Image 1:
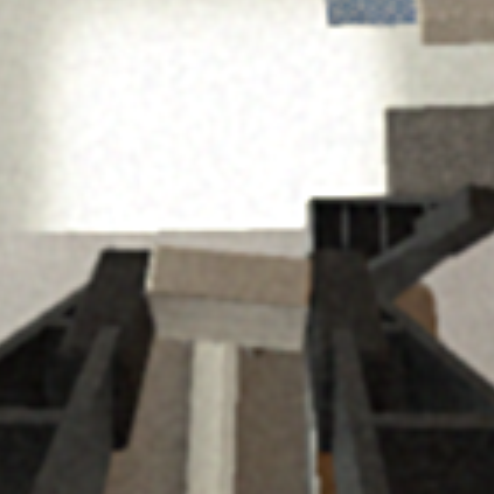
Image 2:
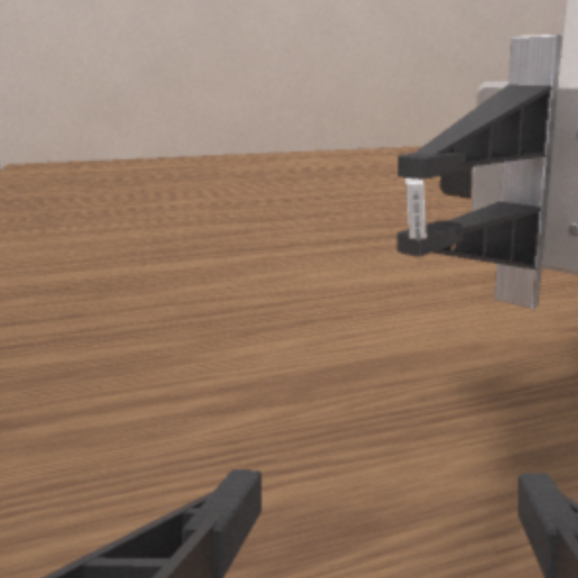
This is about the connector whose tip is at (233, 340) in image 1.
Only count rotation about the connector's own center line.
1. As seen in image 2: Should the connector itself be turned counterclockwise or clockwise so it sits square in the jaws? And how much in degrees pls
clockwise, 5°

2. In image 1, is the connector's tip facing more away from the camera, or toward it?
away

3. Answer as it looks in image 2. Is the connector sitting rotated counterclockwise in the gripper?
yes
